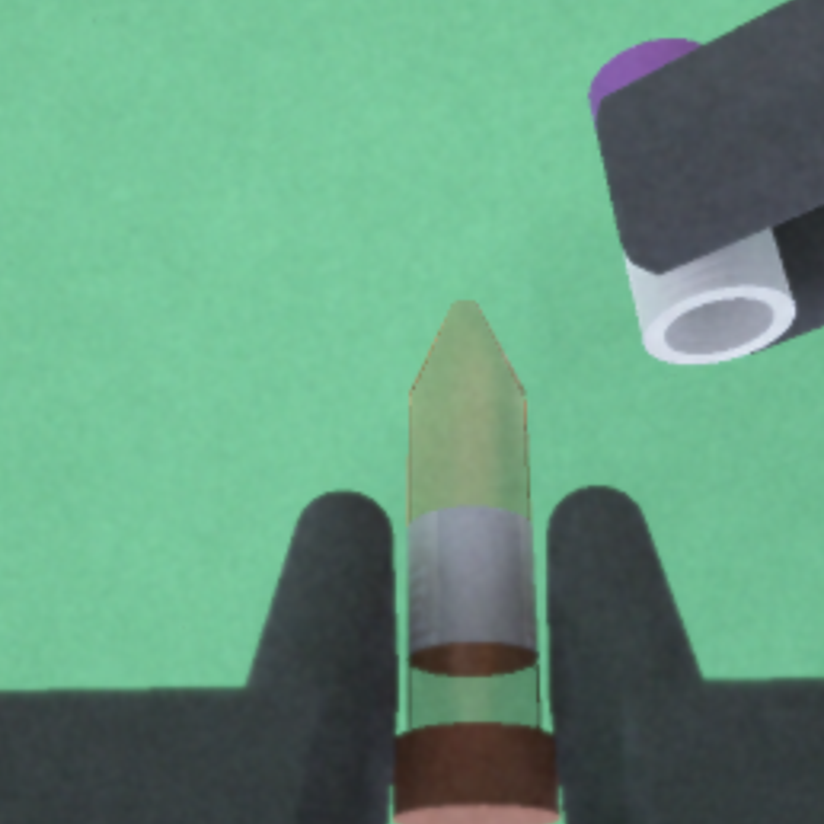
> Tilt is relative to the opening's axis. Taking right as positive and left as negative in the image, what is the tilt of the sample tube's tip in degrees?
6.1°
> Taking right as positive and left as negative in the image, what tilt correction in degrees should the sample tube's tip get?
-6.1°
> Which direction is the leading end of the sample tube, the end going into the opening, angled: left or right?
right
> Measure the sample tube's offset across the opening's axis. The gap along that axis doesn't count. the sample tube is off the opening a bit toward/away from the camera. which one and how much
toward, 19 mm
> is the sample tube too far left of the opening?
yes
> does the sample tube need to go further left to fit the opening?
no
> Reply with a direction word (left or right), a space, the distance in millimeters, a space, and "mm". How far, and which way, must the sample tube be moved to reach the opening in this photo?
right 23 mm
